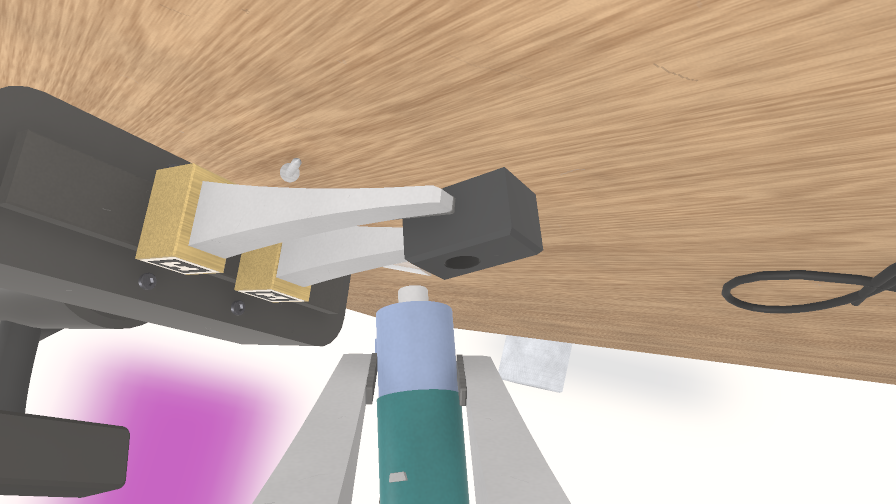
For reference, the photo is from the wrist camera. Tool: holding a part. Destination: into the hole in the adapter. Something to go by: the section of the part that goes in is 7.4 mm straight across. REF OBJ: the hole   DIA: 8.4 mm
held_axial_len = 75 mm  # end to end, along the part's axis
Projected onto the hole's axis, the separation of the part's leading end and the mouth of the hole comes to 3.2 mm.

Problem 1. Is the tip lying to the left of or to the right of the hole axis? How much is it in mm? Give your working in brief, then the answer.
Tip at (412, 290), hole at (462, 262)
Gap along the axis ≈ 3.2 mm
Pushed straight in, it lands at (412, 278)
Its miss has a component of 51.2 px to the left
Scale that way ≈ 4.12 px/mm
Offset = 51.2 / 4.12 = 12.4 mm
So: left, 12.4 mm

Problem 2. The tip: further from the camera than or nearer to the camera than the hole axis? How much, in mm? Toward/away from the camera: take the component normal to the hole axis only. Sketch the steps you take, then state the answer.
Tip at (412, 290), hole at (462, 262)
Gap along the axis ≈ 3.2 mm
Pushed straight in, it lands at (412, 278)
Its miss has a component of 11.8 px further from the camera
Scale that way ≈ 1.45 px/mm
Offset = 11.8 / 1.45 = 8.1 mm
So: further, 8.1 mm

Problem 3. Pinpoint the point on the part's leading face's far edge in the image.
(413, 294)

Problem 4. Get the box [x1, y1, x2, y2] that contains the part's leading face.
[397, 285, 427, 294]

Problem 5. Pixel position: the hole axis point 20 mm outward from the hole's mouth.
(469, 344)

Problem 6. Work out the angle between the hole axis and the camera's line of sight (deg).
69°

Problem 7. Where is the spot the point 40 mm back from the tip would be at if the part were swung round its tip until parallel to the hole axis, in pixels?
(422, 458)

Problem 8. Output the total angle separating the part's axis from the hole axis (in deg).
0°
